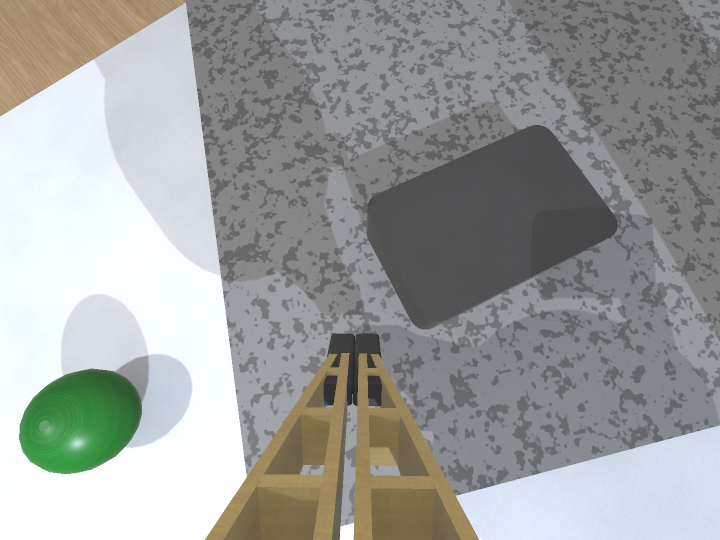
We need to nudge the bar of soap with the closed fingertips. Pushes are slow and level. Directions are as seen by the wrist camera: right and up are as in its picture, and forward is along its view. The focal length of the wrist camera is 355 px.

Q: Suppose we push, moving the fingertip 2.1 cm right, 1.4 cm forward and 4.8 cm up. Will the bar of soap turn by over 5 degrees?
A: Yes.

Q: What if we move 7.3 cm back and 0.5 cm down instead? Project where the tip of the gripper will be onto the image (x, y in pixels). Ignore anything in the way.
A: [349, 455]

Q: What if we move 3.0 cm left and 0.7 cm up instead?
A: [278, 325]

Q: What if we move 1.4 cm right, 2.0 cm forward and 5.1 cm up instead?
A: [386, 217]
